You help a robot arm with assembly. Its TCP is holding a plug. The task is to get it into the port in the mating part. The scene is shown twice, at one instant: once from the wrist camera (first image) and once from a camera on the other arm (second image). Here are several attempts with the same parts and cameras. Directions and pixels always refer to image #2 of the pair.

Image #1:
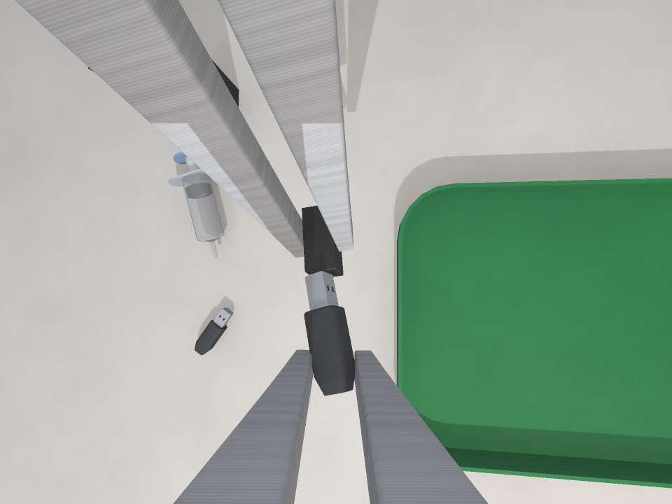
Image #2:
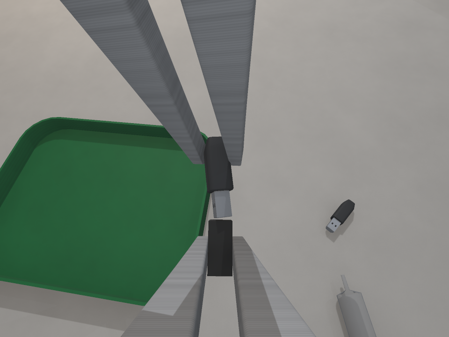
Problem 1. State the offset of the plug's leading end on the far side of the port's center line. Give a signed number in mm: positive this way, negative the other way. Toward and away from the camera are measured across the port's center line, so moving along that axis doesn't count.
-4.8

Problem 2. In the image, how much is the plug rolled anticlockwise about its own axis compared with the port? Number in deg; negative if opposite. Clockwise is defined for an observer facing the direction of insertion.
12

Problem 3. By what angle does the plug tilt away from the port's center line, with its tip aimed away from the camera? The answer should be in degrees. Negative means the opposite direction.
1

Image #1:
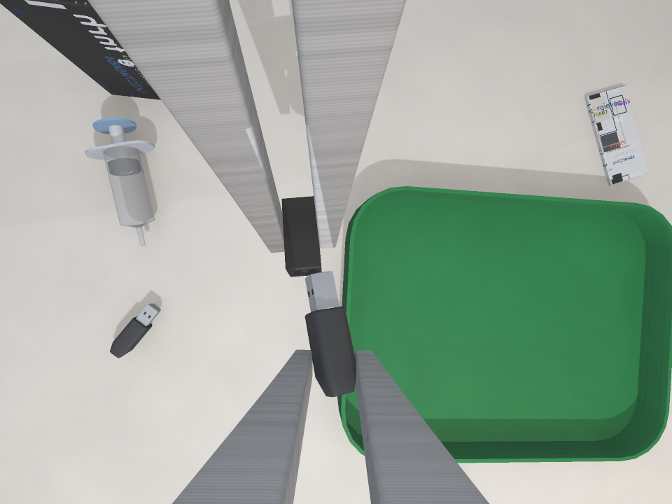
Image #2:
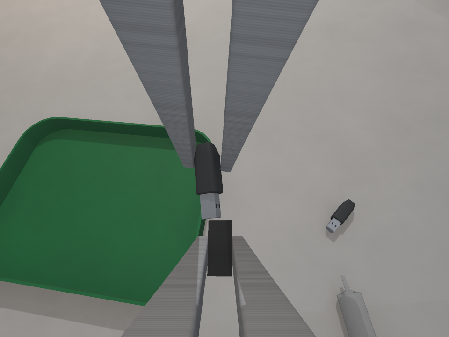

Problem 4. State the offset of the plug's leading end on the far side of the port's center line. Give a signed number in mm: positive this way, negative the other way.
2.7

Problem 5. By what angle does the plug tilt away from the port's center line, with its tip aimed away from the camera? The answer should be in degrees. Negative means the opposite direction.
-1

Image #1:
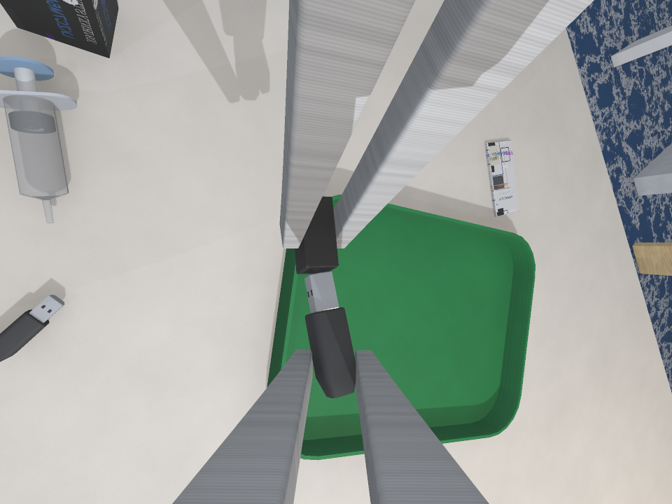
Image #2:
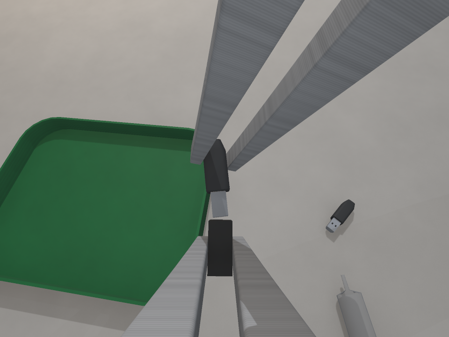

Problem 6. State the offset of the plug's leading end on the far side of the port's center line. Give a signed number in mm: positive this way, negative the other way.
-0.1

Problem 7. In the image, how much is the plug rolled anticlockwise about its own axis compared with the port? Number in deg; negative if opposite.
-1

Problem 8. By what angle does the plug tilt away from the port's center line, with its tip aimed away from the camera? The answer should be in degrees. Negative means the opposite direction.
0

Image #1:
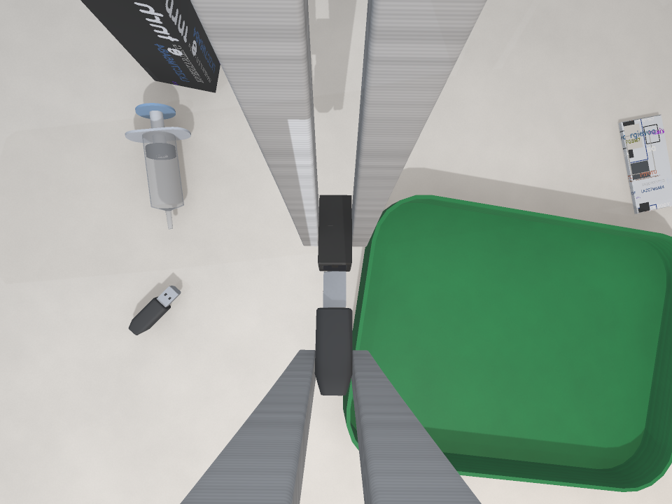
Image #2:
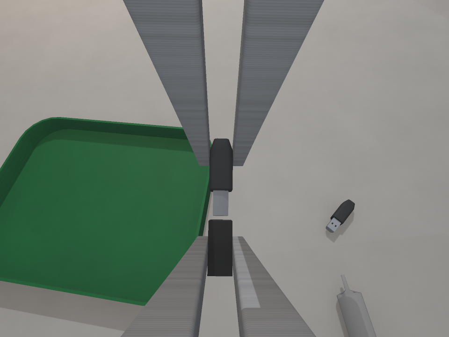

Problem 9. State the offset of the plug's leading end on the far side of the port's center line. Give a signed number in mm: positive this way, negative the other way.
0.0

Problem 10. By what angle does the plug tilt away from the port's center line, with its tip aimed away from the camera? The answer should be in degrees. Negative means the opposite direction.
0

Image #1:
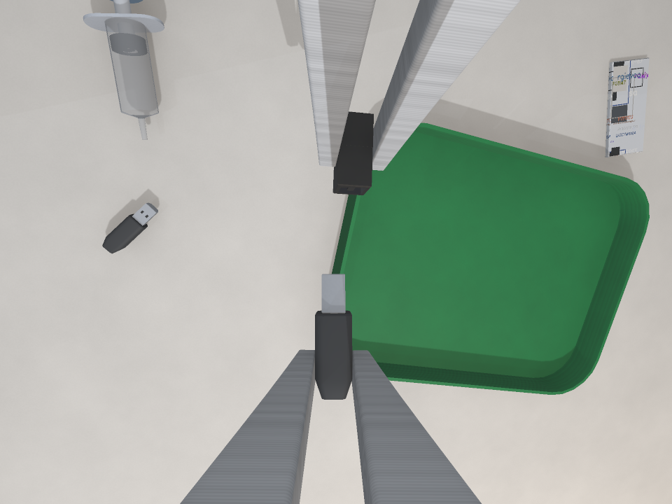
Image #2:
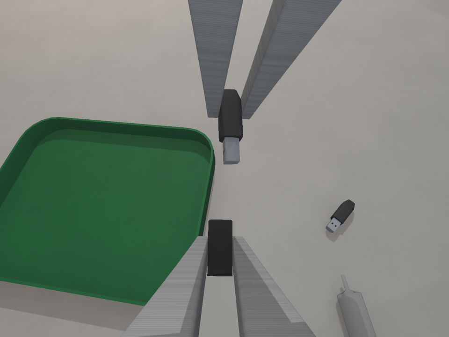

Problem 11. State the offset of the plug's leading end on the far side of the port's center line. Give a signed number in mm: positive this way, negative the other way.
-1.7

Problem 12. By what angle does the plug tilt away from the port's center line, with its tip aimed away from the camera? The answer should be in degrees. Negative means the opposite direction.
0

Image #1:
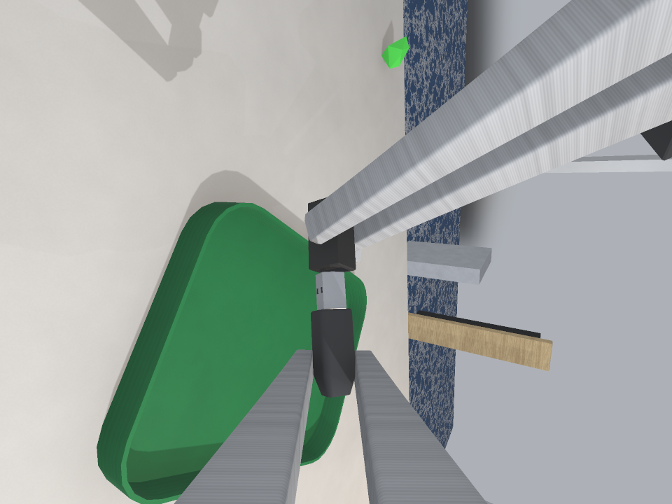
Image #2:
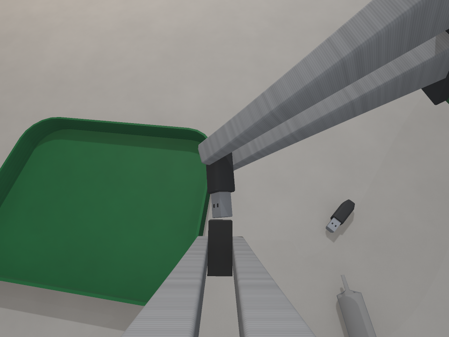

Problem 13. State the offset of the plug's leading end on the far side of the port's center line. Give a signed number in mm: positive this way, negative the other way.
0.7

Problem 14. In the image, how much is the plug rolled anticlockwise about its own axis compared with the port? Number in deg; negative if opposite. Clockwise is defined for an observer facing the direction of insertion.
32

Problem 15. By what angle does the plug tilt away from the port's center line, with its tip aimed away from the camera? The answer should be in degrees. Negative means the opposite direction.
-1
